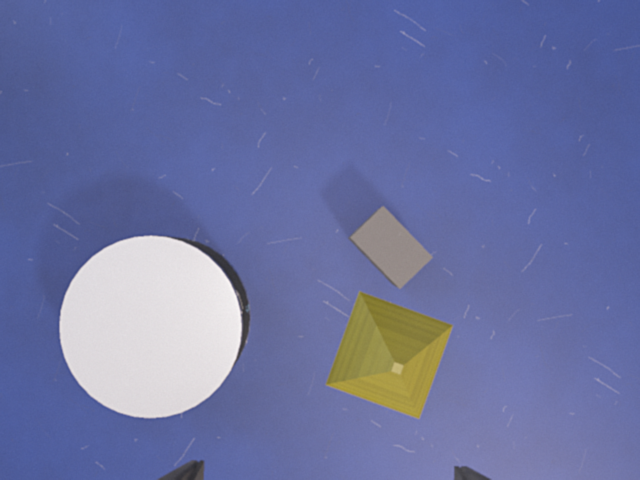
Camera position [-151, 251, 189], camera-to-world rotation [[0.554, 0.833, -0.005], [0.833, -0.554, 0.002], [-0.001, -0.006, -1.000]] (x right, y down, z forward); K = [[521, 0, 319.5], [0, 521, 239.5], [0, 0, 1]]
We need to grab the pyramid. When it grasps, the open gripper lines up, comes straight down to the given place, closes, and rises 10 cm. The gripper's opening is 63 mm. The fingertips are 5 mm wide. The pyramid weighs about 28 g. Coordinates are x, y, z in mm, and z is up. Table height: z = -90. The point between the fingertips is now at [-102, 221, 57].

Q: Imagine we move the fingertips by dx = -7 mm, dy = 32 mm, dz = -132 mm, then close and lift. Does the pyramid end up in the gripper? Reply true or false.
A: false

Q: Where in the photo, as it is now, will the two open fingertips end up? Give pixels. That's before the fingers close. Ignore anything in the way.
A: [307, 308] and [432, 311]

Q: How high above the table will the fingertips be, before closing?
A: 16 mm

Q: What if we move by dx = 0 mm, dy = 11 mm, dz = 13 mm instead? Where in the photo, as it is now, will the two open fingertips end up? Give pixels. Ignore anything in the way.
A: [231, 468] and [509, 474]

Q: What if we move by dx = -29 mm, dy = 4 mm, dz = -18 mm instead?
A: [173, 350] and [391, 355]

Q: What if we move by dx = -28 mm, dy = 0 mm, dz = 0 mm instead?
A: [142, 375] and [391, 381]

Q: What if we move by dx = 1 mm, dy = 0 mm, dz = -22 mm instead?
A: [223, 441] and [437, 445]
